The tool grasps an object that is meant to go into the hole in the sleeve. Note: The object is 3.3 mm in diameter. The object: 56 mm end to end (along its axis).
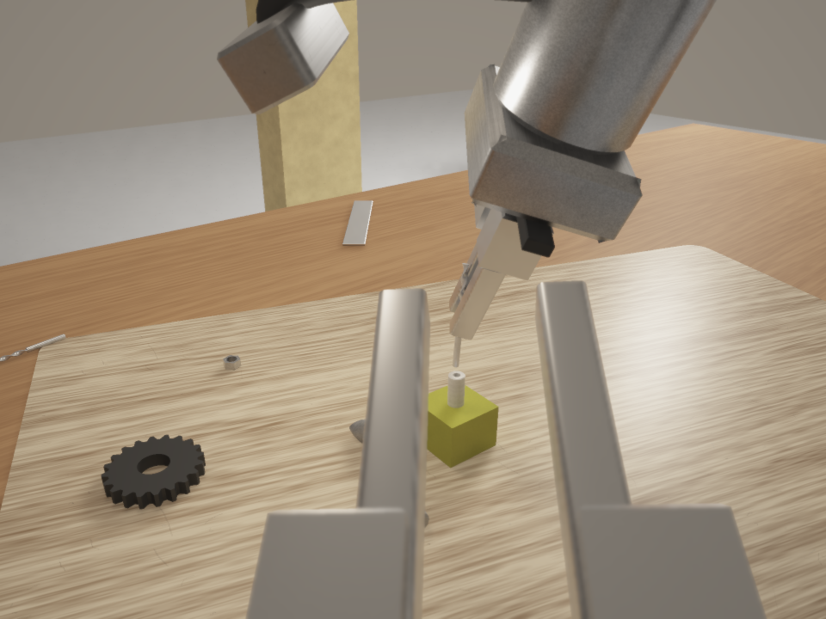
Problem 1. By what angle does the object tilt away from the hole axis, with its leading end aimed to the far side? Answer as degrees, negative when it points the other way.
1
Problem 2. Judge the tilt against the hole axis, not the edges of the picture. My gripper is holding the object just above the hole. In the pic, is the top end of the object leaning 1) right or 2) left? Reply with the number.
1
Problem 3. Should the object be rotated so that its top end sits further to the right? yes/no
no
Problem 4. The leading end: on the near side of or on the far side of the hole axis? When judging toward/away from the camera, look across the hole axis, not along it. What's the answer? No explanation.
Far side
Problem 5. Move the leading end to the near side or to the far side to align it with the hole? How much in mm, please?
Near side, 5.4 mm
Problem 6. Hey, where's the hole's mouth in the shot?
(456, 374)
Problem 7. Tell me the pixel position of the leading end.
(455, 366)
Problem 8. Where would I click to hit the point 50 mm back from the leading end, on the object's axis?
(464, 275)
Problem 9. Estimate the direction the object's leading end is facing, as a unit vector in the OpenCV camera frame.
[-0.06, 0.89, 0.45]
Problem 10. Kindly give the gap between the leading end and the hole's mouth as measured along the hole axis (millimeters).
1.8 mm
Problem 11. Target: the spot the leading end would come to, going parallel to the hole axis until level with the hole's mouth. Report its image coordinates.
(455, 369)
